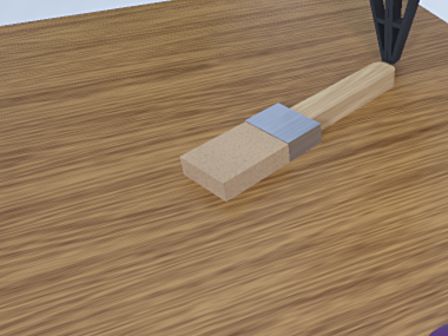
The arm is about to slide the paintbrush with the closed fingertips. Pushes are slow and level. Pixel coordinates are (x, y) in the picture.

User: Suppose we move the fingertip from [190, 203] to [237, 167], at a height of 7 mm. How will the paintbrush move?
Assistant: It slides along with almost no turn.
